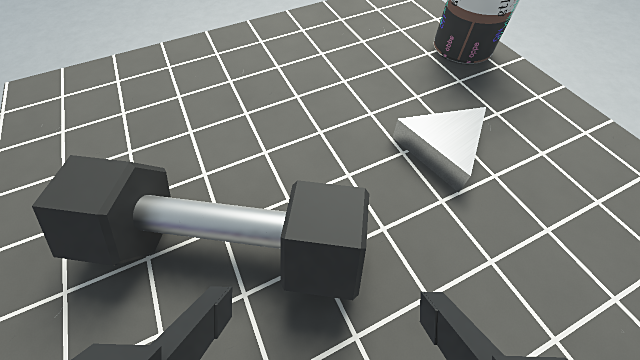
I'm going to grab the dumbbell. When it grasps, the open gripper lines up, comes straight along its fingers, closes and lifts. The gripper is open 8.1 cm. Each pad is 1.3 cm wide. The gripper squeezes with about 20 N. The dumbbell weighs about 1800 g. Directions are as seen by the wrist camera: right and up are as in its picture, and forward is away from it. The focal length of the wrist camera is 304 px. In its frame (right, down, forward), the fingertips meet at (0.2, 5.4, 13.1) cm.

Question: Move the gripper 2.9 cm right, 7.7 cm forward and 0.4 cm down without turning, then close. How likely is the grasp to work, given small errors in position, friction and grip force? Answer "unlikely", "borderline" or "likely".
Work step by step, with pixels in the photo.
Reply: Open fingertips: (306, 261) and (424, 264)
Their height above the table: 0.8 cm
Way in: a finger hits the dumbbell at (300, 272).
Answer: unlikely

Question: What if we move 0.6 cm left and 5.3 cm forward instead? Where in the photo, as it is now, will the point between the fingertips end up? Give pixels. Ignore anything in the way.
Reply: (314, 268)

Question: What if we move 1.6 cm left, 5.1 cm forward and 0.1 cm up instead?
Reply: (297, 267)

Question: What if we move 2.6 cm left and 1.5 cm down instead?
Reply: (265, 339)

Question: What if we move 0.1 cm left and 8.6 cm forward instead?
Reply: (322, 254)
